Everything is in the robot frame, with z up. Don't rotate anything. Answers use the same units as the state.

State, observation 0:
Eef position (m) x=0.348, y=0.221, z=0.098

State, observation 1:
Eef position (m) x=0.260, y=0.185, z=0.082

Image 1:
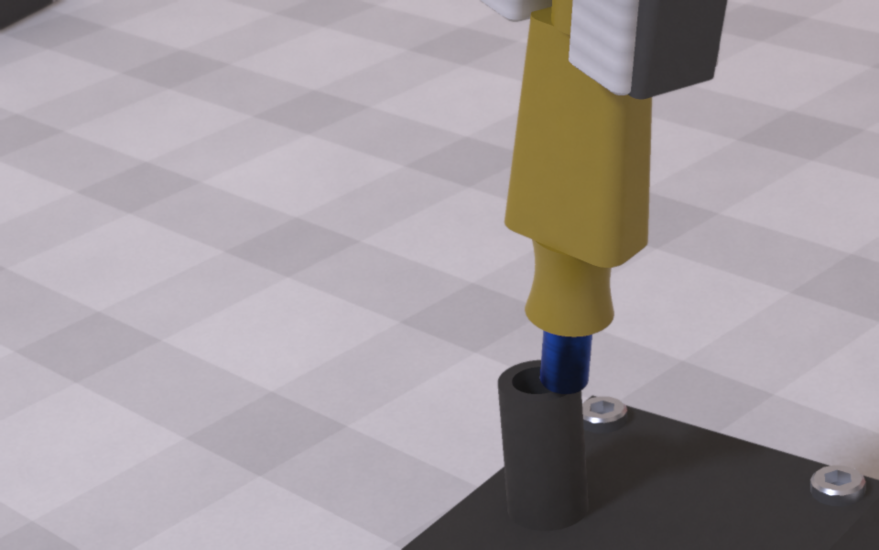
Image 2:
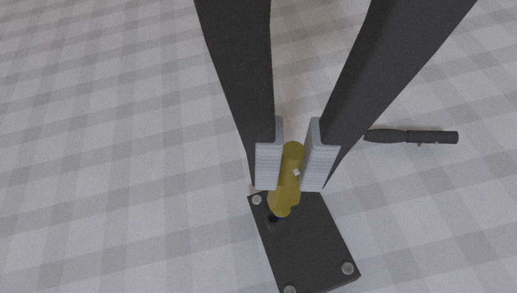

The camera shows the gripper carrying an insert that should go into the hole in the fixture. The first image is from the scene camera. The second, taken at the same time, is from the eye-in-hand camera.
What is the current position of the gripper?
x=0.260, y=0.185, z=0.082

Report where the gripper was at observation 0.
x=0.348, y=0.221, z=0.098

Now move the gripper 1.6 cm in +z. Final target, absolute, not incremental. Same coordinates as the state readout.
x=0.260, y=0.185, z=0.098

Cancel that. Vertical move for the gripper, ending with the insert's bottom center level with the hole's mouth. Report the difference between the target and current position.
x=0.000, y=0.000, z=-0.001
